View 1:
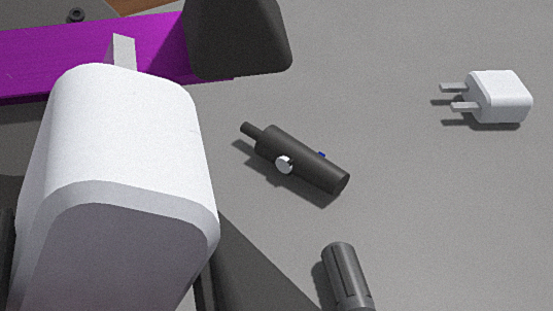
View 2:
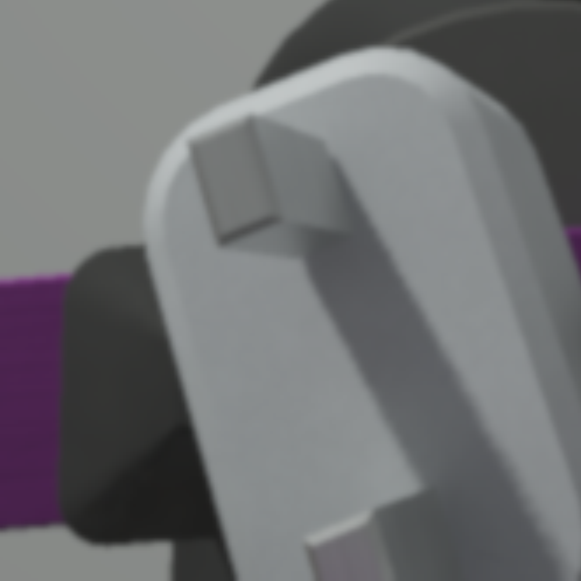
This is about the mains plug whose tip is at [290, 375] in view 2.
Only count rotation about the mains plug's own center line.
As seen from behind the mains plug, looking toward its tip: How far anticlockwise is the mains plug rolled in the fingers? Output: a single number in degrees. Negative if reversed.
-17
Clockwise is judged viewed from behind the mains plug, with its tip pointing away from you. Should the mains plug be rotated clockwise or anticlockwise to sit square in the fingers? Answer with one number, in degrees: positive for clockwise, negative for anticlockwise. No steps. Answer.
-17
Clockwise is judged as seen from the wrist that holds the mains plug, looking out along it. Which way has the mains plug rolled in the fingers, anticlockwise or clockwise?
Clockwise
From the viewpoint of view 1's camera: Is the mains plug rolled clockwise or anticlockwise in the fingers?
Clockwise
